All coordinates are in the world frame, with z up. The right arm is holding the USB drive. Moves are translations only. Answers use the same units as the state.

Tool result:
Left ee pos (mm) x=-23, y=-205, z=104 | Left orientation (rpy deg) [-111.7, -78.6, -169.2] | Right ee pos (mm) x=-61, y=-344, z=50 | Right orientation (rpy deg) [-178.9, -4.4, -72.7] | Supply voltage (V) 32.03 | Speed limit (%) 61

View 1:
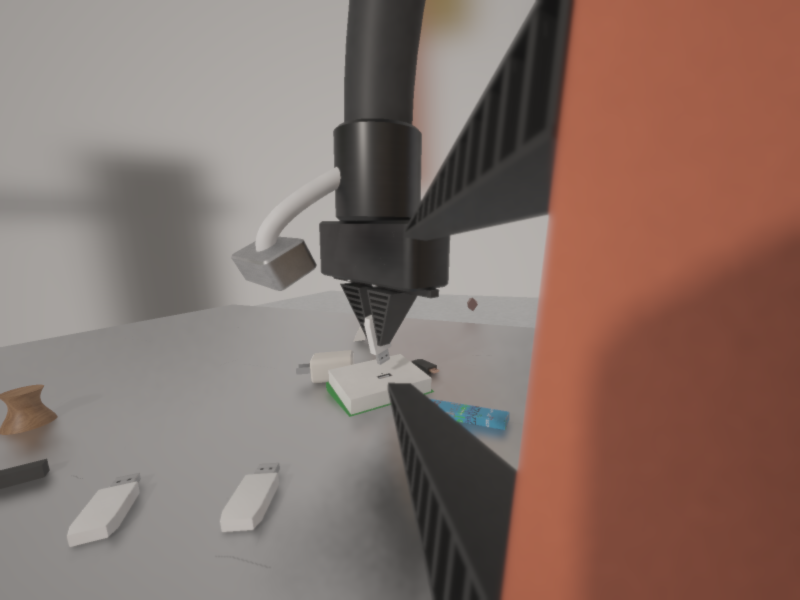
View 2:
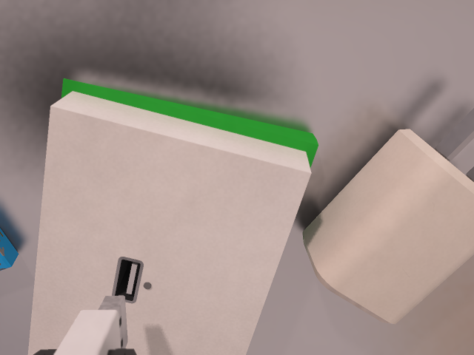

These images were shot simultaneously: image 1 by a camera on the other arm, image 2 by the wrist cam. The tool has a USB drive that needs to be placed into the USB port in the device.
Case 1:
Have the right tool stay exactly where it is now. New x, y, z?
x=-61, y=-344, z=50

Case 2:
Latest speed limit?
61%
